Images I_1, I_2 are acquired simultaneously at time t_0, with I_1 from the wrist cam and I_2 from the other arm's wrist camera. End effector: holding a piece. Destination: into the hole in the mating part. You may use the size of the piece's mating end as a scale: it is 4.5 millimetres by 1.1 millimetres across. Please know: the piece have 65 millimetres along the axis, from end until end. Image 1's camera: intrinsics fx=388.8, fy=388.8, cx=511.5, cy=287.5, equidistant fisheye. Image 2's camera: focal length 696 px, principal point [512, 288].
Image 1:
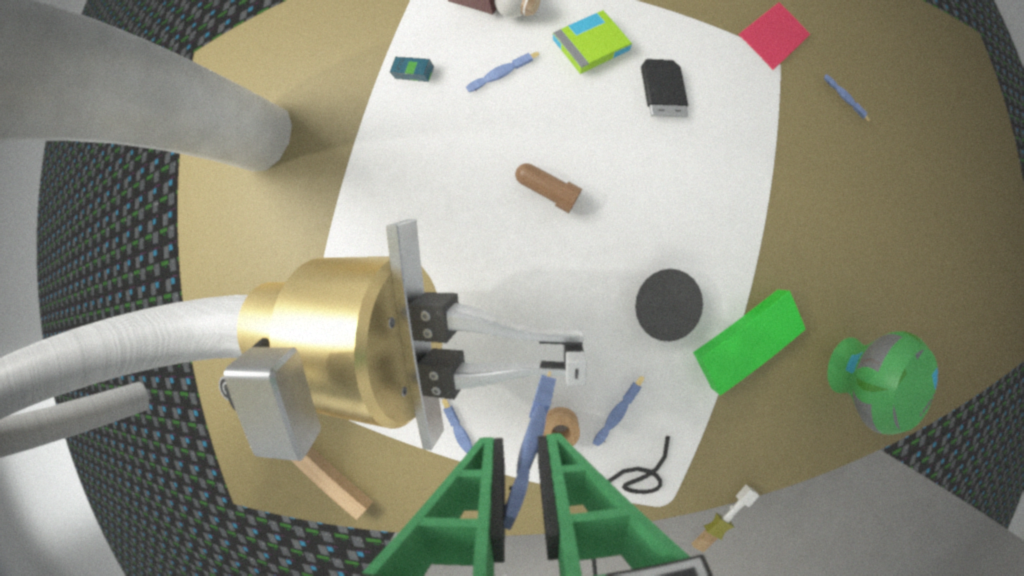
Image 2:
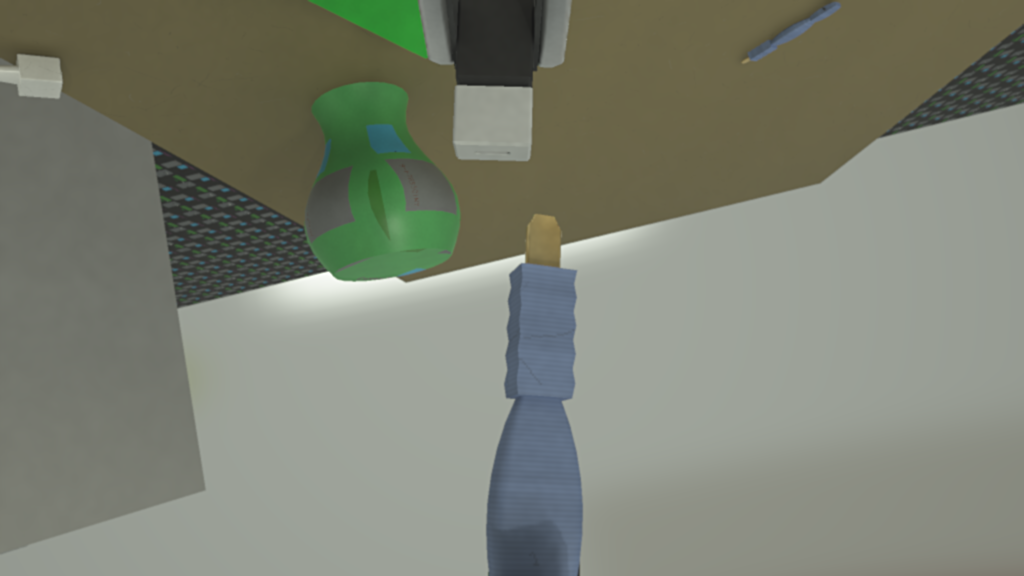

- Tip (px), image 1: [549, 374]
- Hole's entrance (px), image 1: [576, 374]
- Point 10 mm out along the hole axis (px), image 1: [579, 387]
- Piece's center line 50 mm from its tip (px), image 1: [521, 476]
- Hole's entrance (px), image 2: [492, 153]
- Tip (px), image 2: [544, 216]
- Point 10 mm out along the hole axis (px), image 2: [490, 222]
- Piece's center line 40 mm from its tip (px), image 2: [533, 558]
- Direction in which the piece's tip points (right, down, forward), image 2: [0.04, -0.96, 0.27]
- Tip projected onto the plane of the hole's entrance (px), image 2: [546, 127]
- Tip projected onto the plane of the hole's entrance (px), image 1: [548, 358]

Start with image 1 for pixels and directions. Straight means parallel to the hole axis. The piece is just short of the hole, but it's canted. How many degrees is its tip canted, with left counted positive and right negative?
-9.0°

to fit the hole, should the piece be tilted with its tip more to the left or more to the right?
left

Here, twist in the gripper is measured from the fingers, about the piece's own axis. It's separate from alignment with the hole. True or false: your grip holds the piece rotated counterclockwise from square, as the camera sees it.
False

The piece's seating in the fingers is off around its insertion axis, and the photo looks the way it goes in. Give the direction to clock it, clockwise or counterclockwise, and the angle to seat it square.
counterclockwise, 16.4°

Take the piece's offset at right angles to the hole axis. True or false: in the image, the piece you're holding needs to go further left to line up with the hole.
False

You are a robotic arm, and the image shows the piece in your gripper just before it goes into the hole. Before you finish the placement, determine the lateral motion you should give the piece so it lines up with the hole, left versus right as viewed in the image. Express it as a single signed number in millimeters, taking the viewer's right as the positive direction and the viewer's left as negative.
+10 mm

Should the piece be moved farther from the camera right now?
Yes

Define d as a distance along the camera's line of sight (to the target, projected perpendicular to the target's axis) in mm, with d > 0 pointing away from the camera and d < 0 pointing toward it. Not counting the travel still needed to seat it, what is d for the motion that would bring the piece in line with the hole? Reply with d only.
8

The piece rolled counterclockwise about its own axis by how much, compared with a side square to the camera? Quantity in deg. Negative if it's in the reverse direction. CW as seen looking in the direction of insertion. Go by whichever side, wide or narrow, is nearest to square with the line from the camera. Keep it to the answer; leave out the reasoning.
-4.1

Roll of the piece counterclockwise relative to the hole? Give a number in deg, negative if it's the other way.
-16.6

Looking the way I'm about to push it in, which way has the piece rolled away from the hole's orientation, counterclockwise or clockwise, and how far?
Clockwise, 16.6°.

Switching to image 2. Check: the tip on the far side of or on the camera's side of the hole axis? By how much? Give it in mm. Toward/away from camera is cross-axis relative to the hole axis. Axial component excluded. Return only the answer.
Camera's side, 11 mm

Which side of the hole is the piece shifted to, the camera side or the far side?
The camera side, 11 mm.
